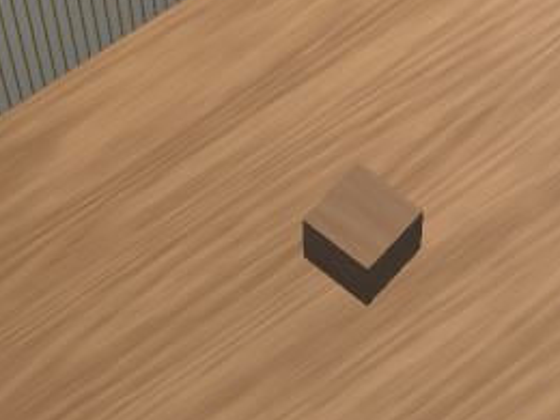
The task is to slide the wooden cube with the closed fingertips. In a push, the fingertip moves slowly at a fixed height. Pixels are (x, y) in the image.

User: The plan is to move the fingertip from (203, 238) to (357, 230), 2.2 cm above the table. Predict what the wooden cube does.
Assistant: It slides along with almost no turn.
